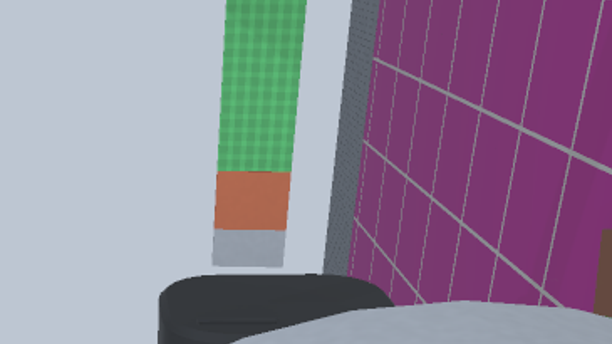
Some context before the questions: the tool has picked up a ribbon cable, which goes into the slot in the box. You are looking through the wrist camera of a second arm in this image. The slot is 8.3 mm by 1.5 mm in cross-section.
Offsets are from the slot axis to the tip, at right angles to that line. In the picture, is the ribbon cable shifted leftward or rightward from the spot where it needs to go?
It's shifted rightward.
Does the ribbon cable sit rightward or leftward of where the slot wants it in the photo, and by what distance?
Rightward, 1 mm
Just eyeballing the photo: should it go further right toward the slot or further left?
It should go further left.
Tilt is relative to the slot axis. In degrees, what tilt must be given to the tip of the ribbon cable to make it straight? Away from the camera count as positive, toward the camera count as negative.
-3°
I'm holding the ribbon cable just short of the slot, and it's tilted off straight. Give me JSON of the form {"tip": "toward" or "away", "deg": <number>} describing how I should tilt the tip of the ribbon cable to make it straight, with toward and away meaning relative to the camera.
{"tip": "toward", "deg": 3}
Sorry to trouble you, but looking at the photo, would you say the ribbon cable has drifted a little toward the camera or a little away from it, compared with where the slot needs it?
away
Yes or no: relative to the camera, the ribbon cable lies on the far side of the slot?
Yes
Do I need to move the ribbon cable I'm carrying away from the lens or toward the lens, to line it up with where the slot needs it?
I need to move it toward the lens.
